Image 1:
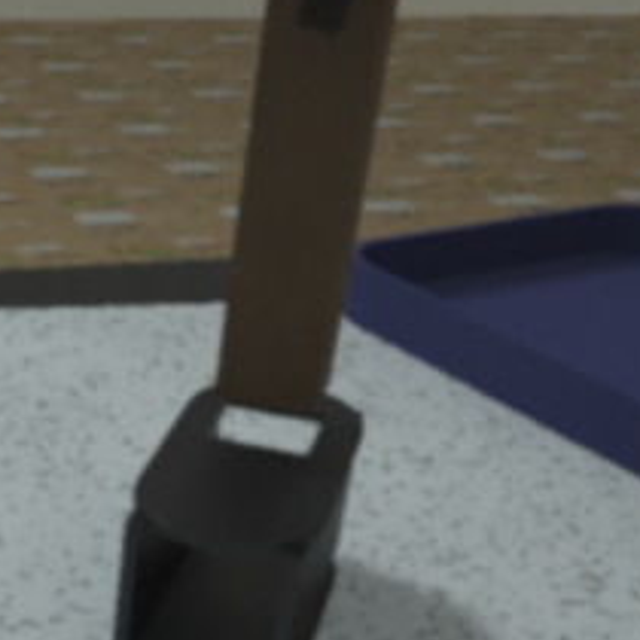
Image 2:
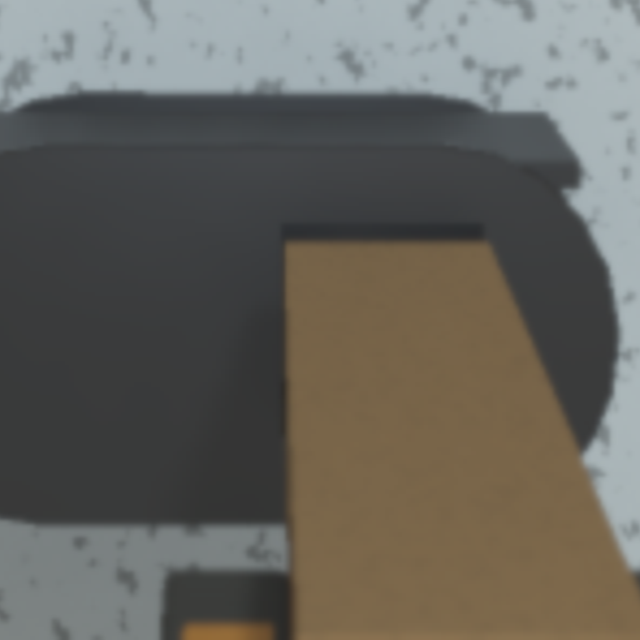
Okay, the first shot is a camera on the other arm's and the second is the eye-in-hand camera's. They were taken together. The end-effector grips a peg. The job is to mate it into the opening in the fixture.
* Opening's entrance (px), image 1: [266, 424]
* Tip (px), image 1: [272, 388]
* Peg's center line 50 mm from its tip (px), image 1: [311, 145]
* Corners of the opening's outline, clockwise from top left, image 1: [229, 397], [324, 414], [306, 454], [206, 435]
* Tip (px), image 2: [387, 350]
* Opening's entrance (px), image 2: [382, 328]
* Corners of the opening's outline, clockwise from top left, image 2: [281, 223], [482, 224], [485, 435], [282, 435]
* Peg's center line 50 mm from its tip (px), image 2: [418, 510]
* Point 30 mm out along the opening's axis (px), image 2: [396, 409]
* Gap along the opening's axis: 8 mm
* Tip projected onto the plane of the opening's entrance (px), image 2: [383, 329]
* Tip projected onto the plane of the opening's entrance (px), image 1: [267, 424]
